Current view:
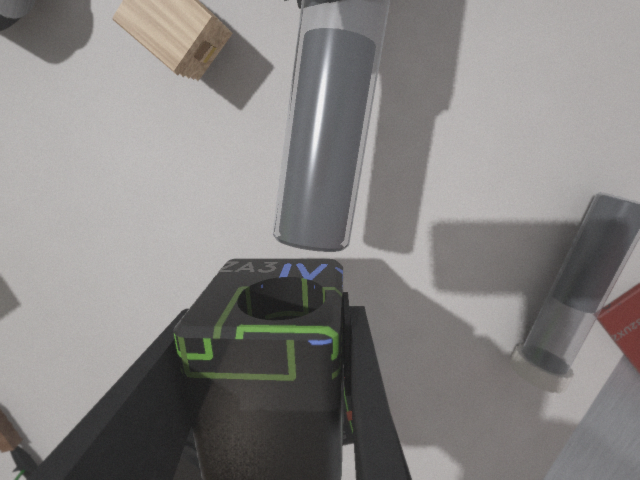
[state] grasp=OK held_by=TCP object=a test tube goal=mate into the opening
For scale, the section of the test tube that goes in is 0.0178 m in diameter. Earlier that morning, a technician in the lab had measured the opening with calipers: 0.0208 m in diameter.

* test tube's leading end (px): [310, 242]
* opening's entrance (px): [282, 296]
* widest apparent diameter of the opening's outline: 89 px
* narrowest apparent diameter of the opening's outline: 43 px
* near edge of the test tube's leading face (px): [313, 250]
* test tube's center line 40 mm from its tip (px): [337, 58]
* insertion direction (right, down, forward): [0.03, 0.94, 0.34]
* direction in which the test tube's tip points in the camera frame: [-0.15, 0.97, 0.19]
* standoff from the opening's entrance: 12.2 mm
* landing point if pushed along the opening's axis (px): [312, 289]
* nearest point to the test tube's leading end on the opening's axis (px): [278, 247]
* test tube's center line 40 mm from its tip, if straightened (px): [302, 49]
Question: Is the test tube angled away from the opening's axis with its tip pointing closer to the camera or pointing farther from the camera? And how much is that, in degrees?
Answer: closer, 8°
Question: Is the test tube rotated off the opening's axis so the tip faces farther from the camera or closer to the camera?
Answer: closer
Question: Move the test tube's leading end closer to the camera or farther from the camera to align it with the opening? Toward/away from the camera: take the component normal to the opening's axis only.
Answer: closer
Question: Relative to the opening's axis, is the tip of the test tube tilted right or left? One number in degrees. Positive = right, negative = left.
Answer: -11
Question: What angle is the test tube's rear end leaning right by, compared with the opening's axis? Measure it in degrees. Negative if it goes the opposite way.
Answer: 11
